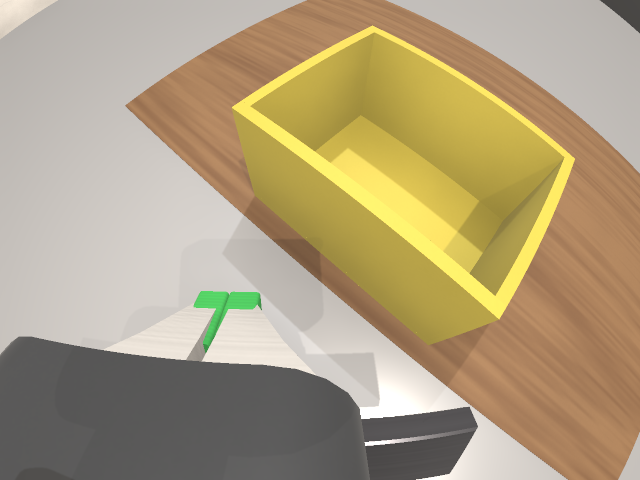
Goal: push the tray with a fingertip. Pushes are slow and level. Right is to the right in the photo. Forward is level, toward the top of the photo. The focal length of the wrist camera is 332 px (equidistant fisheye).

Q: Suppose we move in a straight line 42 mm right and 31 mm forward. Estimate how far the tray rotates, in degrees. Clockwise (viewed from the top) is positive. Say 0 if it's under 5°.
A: 0
